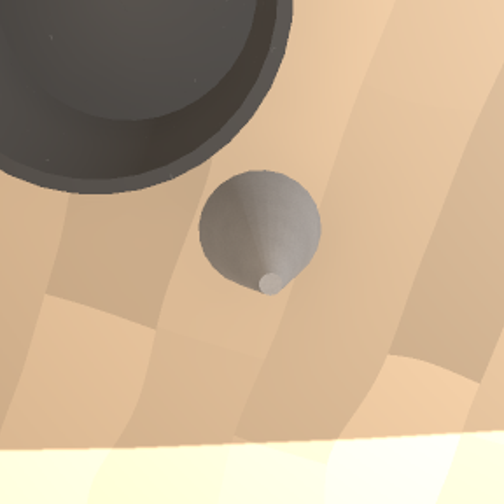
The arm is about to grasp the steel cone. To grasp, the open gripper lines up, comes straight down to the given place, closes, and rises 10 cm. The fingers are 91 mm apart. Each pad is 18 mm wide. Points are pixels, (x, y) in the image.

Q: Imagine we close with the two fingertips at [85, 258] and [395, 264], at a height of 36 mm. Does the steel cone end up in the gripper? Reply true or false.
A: true
